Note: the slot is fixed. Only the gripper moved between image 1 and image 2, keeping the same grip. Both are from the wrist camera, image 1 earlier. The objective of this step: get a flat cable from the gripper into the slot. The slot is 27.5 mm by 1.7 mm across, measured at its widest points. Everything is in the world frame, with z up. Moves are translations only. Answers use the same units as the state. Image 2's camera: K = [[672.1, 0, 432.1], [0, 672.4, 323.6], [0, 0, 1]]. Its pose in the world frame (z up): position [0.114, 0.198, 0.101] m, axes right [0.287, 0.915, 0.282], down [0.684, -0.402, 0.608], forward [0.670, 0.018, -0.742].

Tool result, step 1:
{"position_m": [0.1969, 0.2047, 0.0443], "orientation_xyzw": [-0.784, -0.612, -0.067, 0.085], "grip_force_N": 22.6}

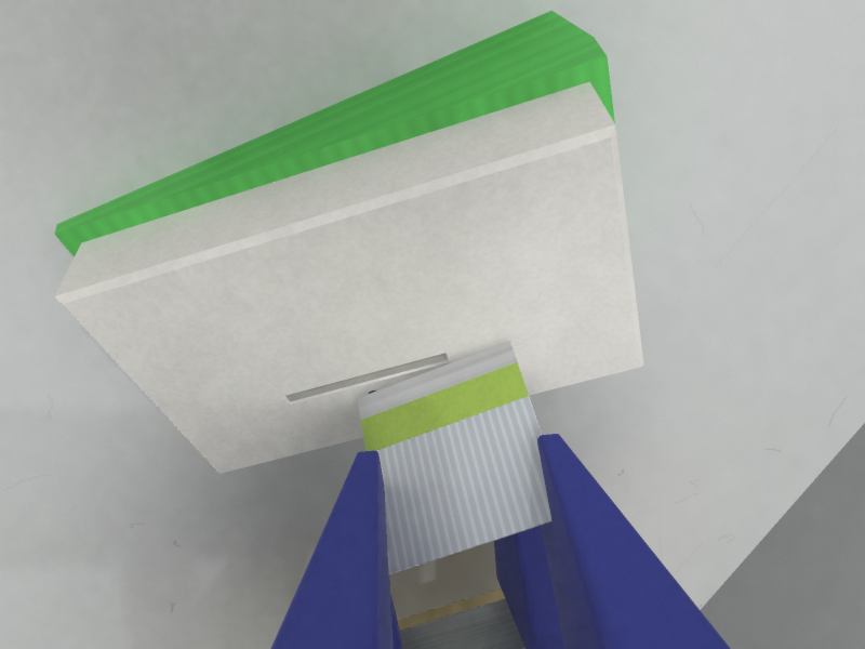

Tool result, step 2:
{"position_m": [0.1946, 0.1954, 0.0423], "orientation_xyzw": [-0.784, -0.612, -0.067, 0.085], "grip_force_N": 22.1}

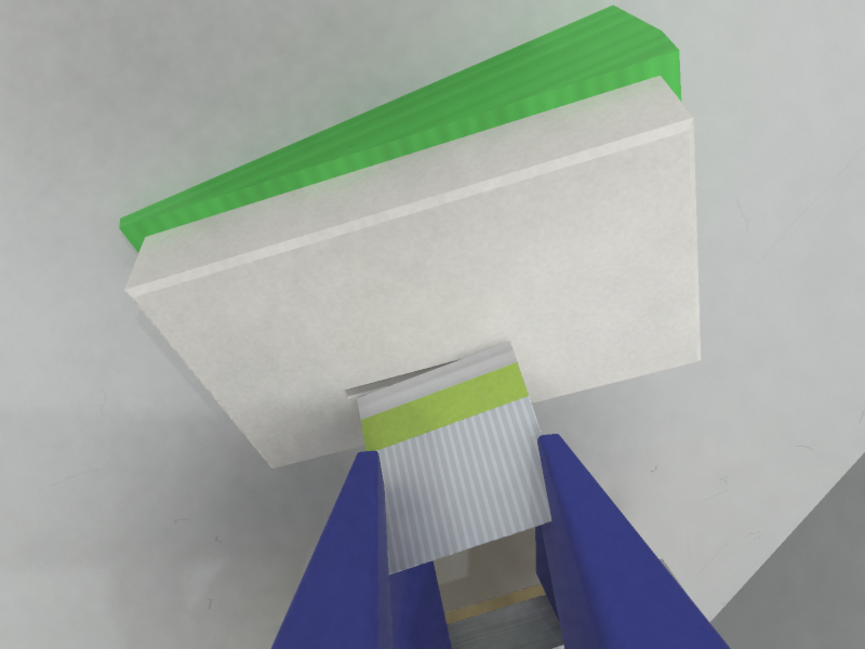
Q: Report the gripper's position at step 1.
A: [0.1969, 0.2047, 0.0443]
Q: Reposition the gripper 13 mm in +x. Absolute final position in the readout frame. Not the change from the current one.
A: [0.2076, 0.1954, 0.0423]
